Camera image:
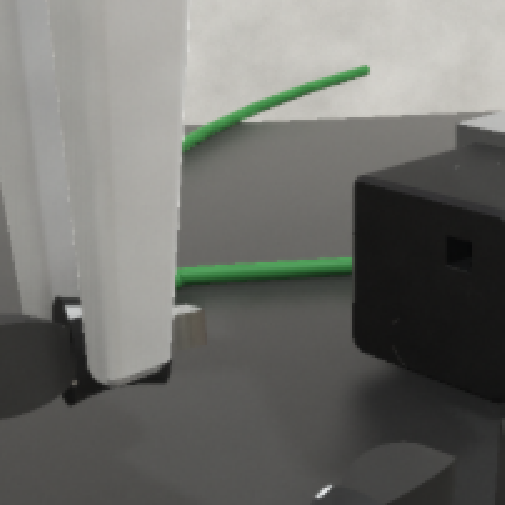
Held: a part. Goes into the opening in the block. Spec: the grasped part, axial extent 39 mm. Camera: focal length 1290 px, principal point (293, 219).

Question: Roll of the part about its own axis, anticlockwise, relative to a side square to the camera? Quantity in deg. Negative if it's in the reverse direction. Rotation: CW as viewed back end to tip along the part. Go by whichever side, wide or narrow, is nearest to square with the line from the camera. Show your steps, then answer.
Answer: Across its tip, its midline runs from (196, 306) to (199, 341)
Square to the camera, that would run from (194, 306) to (201, 341)
So it's rolled about 14° clockwise
=> -14

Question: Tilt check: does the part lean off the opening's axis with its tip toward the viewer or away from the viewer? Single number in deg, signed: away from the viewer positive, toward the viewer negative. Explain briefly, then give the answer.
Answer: Tip at (197, 323)
20 mm back along its center line: (66, 351)
If it were straight, that would be at (79, 365)
The difference has a component of 10.1 px away from the viewer
At about 3.93 px/mm, that's 10.1 / 3.93 = 2.6 mm
Its back end leans asin(2.6 / 20) = 7° that way, so its tip points toward the viewer
=> -7

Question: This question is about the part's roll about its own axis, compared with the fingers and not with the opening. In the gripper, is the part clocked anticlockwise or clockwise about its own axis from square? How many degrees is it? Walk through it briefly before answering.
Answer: Across its tip, its midline runs from (196, 306) to (199, 341)
Square in the fingers, that would run from (197, 306) to (197, 340)
So it's rolled about 9° anticlockwise
=> anticlockwise, 9 degrees

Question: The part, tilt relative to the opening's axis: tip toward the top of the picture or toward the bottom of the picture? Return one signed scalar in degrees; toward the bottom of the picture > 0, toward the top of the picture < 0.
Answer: 7

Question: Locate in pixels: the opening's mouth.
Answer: (459, 254)

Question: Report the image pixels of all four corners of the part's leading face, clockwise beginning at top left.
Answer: (187, 303), (205, 308), (208, 344), (190, 338)

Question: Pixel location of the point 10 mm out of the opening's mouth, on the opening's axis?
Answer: (419, 269)

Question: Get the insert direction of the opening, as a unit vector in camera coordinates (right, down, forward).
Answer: [0.72, -0.21, 0.66]

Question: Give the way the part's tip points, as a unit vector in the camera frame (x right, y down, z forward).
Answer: [0.83, -0.13, 0.55]

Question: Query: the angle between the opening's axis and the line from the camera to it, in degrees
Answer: 42 degrees

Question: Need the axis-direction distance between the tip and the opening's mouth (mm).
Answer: 54.5 mm

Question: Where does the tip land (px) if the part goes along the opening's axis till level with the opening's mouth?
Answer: (447, 237)
